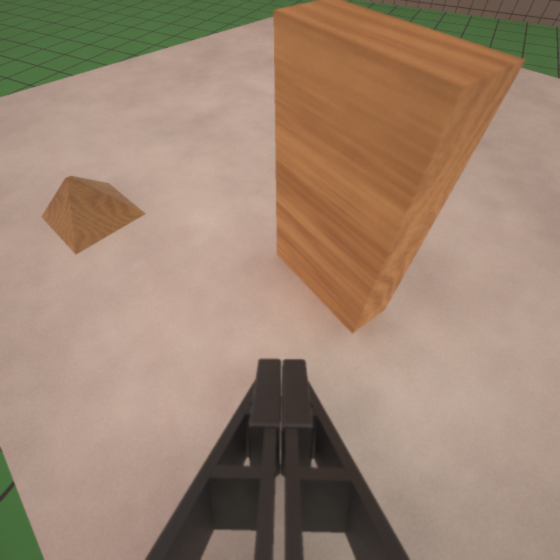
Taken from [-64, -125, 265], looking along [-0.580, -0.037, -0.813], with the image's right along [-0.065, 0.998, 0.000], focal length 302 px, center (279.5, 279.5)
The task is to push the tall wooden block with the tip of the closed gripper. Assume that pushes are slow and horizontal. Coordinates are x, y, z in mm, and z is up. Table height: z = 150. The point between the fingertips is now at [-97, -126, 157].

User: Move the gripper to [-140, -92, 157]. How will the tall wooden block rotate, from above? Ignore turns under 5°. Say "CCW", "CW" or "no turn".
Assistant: CCW

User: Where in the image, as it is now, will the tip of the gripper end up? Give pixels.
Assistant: [366, 286]

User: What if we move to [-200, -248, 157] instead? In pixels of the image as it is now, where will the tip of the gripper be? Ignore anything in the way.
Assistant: [77, 184]
